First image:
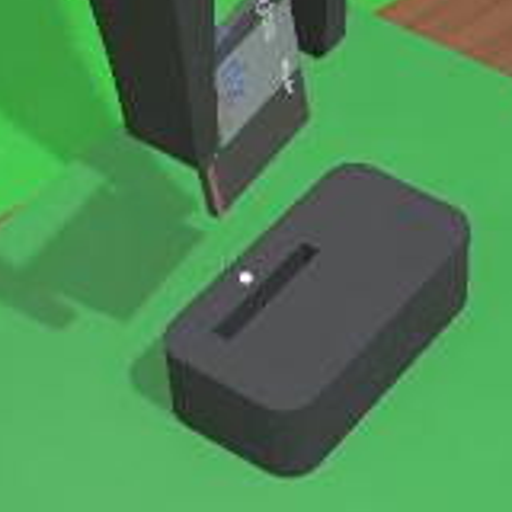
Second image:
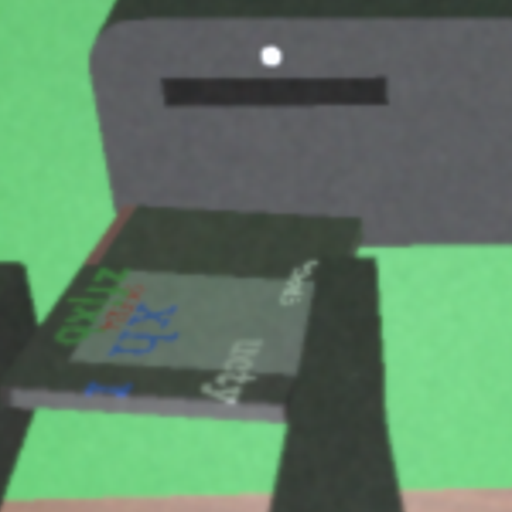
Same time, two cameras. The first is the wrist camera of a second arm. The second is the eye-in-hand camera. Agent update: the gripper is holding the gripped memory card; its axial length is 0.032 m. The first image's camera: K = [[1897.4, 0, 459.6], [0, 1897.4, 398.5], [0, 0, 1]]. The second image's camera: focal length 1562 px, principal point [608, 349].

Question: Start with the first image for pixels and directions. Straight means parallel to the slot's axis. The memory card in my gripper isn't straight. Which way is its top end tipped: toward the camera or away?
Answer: Toward the camera.

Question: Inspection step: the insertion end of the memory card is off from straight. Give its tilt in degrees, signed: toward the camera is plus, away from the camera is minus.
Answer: -6.0°

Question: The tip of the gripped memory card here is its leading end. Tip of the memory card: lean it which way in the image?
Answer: Left

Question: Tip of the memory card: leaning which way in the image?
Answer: Right
